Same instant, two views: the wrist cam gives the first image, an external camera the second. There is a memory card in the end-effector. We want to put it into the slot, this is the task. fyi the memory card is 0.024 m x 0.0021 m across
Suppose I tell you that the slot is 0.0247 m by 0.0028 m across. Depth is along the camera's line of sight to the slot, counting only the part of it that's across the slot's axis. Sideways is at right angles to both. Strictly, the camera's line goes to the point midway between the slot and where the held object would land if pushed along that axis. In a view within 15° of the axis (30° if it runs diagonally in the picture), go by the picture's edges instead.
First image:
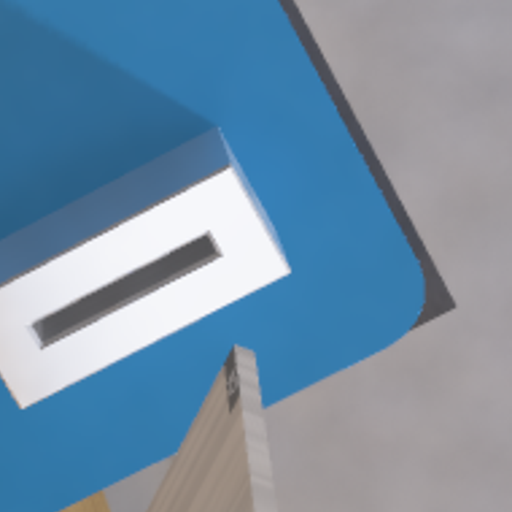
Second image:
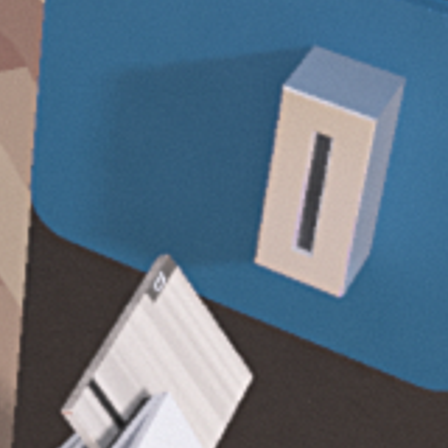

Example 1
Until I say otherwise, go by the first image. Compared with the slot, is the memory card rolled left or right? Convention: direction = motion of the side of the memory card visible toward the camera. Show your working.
Across its leading end, its midline runs from (181, 441) to (201, 449)
Matched to the slot, that would run from (186, 437) to (196, 453)
So it's rolled about 38° left
Answer: left
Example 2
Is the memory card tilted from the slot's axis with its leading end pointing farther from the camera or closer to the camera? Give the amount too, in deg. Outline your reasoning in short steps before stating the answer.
If it were straight, the memory card would be seen about 31° from end-on
It's seen about 36° from end-on
Its rear end leans 36 - 31 = 5° farther from the camera, so its leading end points closer to the camera
Answer: closer, 5°
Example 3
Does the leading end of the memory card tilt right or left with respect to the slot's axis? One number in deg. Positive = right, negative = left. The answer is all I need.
4
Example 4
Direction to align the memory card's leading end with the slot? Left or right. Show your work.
Leading end at (191, 445), slot at (123, 290)
Gap along the axis ≈ 41.0 mm
Pushed straight in, it lands at (157, 266)
Its miss has a component of 37.2 px right
Scale that way ≈ 8.15 px/mm
Offset = 37.2 / 8.15 = 4.6 mm
Answer: left
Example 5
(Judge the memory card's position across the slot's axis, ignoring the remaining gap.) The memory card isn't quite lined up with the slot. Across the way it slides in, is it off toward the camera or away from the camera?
toward
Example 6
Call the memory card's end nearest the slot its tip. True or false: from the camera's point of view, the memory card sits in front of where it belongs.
True
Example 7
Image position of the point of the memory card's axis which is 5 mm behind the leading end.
(194, 478)
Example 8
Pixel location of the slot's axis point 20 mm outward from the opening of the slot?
(134, 370)
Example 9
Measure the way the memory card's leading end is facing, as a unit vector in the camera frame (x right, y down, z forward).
[0.05, -0.34, 0.94]
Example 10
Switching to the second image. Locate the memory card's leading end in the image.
(206, 316)
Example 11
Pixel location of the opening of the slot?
(312, 195)
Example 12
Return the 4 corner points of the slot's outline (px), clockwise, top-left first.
(315, 133), (330, 139), (309, 254), (294, 248)
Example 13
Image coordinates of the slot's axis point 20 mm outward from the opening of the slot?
(264, 264)
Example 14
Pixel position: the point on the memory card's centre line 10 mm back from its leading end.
(179, 363)
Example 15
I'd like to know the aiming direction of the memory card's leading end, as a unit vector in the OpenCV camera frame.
[0.42, -0.53, 0.74]
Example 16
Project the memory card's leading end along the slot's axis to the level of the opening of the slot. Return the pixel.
(311, 169)
